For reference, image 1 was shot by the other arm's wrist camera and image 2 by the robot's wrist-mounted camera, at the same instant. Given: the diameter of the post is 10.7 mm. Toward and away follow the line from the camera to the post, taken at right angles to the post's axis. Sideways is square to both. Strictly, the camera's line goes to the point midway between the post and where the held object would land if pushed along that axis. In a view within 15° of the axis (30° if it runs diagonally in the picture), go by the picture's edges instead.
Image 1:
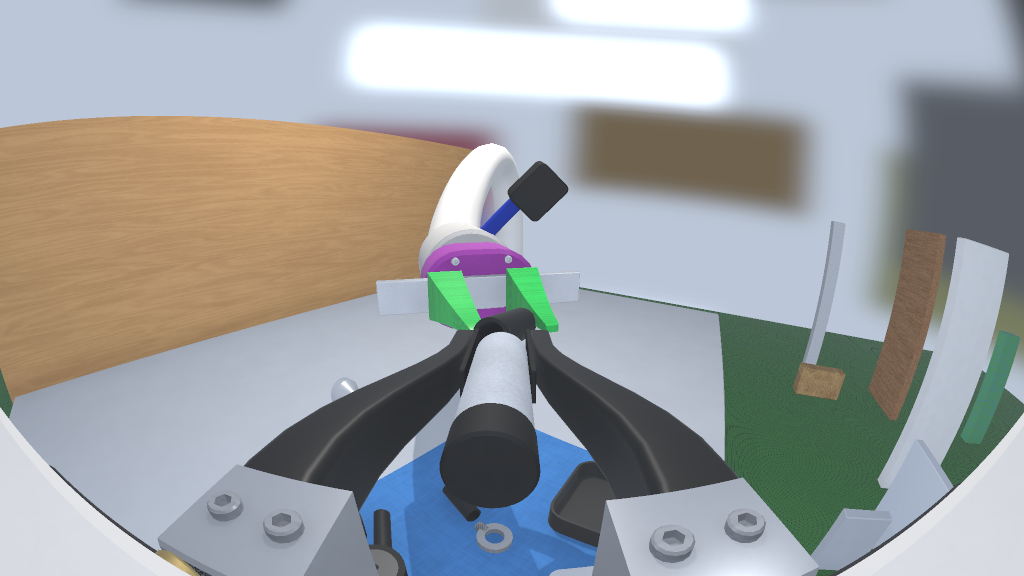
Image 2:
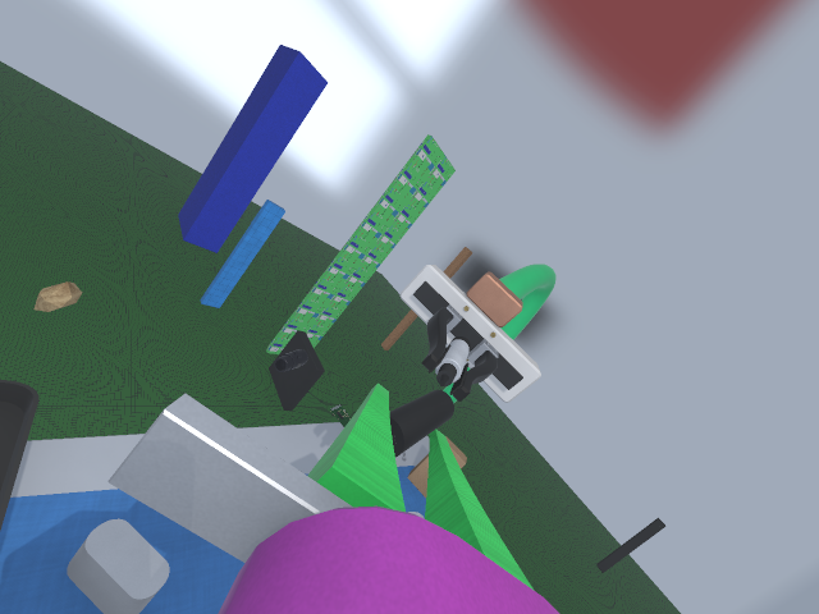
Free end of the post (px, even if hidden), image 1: [503, 338]
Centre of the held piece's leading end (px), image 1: [490, 336]
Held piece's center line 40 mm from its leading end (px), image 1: [518, 324]
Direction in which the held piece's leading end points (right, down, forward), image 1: [-0.29, 0.01, -0.96]
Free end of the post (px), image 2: [442, 383]
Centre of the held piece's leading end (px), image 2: [440, 405]
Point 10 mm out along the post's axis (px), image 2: [438, 390]
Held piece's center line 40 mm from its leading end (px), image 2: [393, 432]
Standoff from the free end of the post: 13.7 mm
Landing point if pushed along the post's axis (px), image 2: [444, 394]
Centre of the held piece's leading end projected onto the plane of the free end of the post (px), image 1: [488, 347]
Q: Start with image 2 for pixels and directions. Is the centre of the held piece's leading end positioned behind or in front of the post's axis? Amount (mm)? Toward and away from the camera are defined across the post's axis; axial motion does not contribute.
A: Behind, 5.0 mm
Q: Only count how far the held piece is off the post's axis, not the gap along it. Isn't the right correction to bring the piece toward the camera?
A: Yes
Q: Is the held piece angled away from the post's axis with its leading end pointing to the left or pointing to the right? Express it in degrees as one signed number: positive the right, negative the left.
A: 18
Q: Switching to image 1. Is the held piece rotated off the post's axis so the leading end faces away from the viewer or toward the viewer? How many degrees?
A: Toward, 3 degrees
